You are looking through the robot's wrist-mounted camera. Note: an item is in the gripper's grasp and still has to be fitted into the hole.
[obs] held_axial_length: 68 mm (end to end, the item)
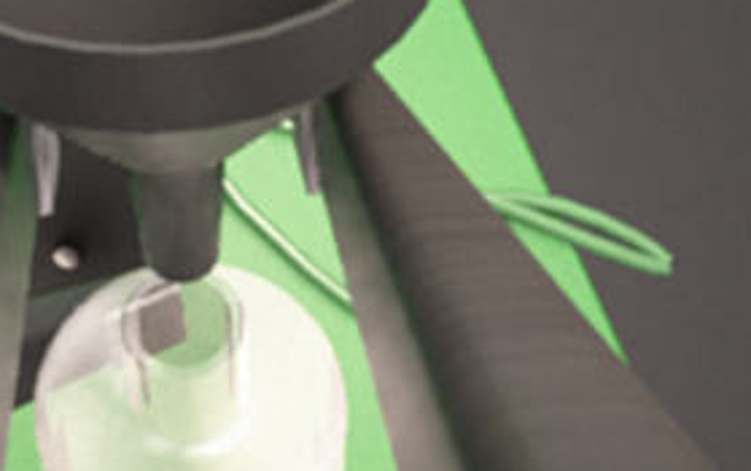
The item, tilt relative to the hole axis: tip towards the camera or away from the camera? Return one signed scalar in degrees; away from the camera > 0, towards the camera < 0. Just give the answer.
0
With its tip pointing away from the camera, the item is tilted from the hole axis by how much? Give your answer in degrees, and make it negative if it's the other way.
0
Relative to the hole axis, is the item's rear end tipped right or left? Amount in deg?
0°
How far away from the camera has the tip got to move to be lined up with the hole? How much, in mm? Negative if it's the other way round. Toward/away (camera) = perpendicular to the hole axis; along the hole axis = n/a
0.0
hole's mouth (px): [183, 320]
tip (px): [182, 249]
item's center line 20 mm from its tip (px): [175, 151]
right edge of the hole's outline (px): [232, 317]
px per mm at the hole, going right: 7.0
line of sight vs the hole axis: 32°
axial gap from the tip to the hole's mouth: 16.4 mm
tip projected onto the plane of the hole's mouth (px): [187, 320]
